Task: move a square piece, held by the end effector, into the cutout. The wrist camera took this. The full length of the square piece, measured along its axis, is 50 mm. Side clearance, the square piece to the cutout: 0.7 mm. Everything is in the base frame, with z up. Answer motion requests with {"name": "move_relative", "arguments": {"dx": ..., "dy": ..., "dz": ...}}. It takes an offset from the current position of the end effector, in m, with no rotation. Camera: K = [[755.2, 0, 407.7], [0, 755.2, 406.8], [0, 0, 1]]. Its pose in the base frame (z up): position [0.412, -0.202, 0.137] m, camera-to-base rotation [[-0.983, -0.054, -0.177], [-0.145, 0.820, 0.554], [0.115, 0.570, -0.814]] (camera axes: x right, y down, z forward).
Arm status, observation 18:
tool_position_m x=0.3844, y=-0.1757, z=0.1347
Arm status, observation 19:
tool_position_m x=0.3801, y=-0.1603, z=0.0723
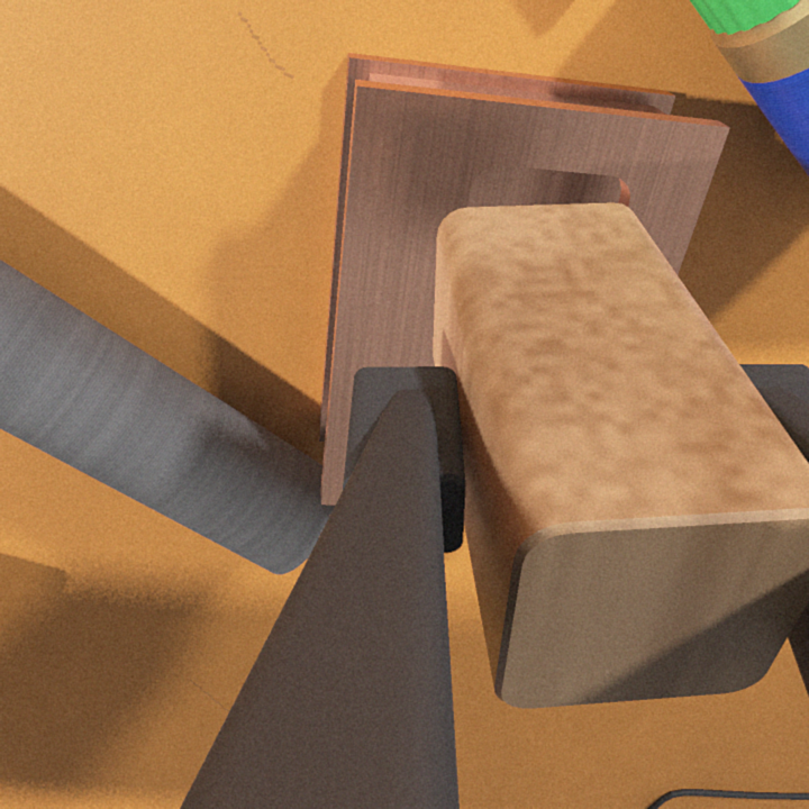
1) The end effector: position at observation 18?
x=0.3844, y=-0.1757, z=0.1347

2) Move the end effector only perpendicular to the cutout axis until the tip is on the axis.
{"name": "move_relative", "arguments": {"dx": -0.0093, "dy": 0.0043, "dz": 0.0000}}

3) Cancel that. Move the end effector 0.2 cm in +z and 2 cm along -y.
{"name": "move_relative", "arguments": {"dx": 0.0000, "dy": -0.0200, "dz": 0.0020}}
